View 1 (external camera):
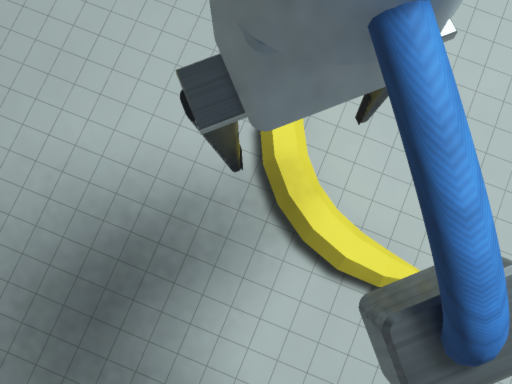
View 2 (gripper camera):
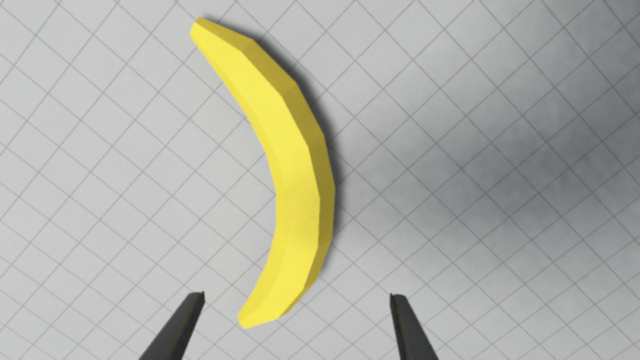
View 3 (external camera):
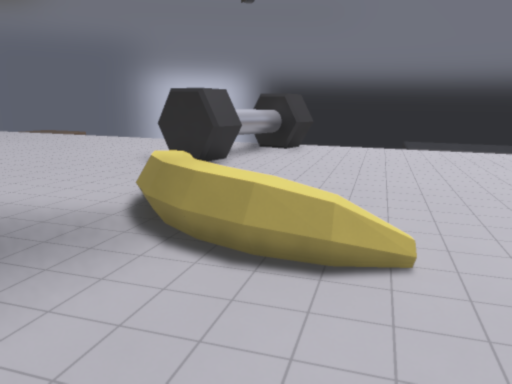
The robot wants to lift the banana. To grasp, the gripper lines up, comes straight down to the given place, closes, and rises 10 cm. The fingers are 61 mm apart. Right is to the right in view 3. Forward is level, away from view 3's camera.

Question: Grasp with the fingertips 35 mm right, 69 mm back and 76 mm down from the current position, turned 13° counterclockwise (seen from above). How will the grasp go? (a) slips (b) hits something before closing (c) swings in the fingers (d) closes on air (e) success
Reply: b
